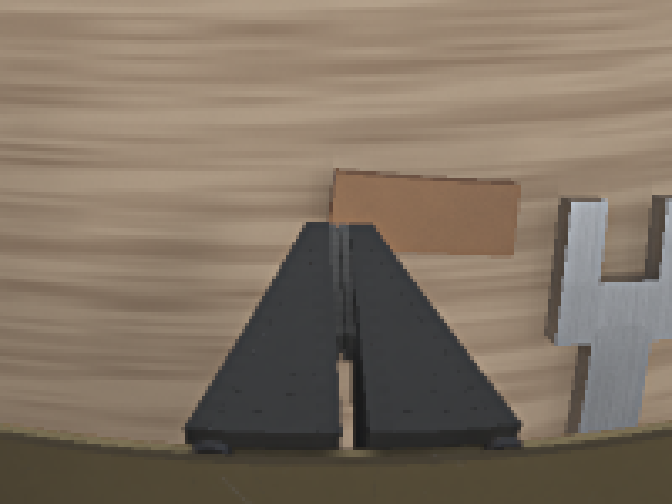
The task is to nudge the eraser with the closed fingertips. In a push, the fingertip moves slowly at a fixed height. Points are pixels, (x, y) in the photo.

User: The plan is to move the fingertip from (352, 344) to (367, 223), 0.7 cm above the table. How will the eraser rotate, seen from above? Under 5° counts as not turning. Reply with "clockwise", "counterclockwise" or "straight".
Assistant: clockwise
